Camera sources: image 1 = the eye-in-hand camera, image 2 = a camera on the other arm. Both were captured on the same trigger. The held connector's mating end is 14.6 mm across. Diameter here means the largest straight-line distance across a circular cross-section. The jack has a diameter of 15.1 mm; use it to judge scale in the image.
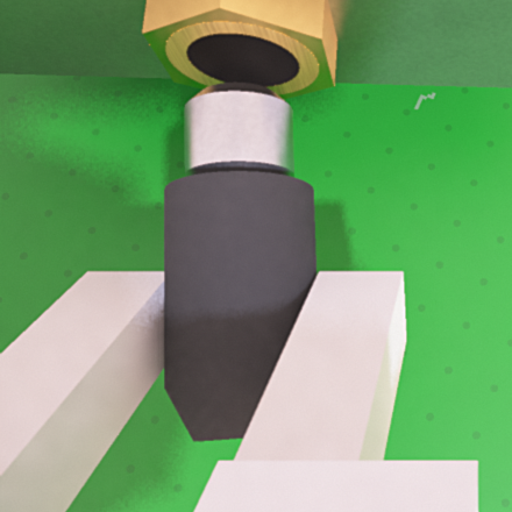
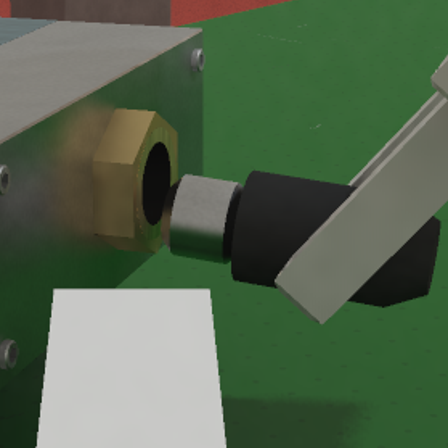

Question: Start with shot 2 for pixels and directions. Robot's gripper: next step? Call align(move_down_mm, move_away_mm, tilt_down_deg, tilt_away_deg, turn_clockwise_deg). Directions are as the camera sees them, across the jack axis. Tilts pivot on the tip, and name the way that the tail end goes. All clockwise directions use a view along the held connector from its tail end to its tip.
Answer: align(-5.0, 0.0, -4, -6, 0)
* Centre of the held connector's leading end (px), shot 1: (239, 96)
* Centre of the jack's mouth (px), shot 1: (244, 61)
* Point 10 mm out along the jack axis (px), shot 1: (237, 128)
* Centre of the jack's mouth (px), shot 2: (156, 183)
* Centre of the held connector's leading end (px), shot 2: (168, 212)
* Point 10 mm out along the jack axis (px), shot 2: (209, 188)
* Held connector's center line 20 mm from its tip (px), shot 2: (277, 231)
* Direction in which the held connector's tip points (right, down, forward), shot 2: [-0.96, -0.17, 0.24]
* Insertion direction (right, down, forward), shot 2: [-0.93, -0.10, 0.35]
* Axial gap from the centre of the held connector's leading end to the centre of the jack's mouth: 3 mm
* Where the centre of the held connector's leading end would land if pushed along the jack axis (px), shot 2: (153, 211)
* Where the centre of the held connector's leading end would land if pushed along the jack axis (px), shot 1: (241, 77)
